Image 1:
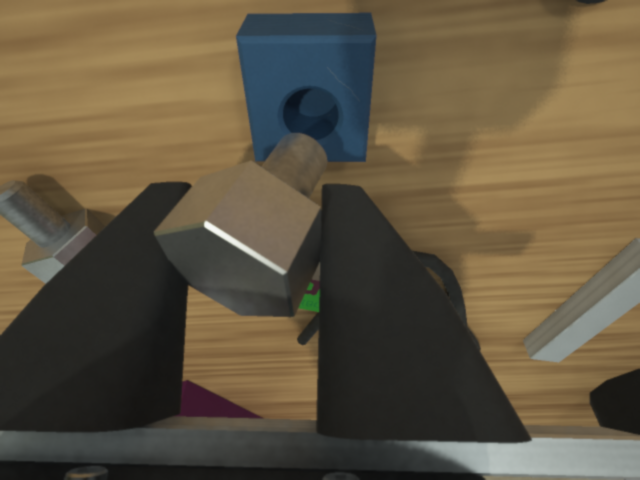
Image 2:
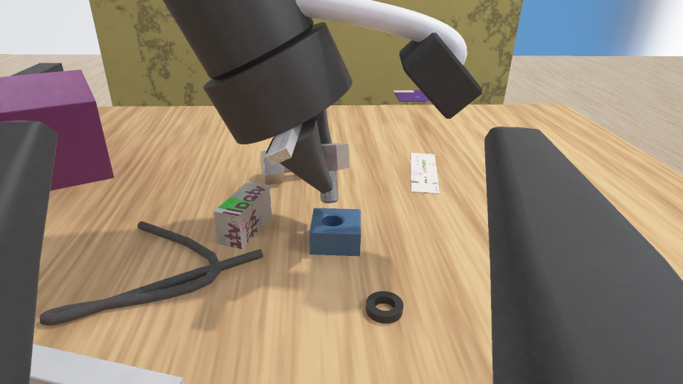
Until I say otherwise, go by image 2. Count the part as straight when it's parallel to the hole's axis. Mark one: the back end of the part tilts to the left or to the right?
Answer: left
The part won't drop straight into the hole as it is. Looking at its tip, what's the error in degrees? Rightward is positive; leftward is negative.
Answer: +4°
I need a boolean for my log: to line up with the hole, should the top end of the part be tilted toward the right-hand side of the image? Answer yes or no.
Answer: yes
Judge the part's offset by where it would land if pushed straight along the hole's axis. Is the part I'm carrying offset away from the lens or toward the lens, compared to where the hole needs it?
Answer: It's offset away from the lens.
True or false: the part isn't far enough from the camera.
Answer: False
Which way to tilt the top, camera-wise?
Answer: Toward the camera.
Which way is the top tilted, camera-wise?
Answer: Away from the camera.
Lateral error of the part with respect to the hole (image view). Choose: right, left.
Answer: Left
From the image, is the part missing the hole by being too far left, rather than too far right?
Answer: Yes
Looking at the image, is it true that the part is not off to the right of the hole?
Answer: Yes
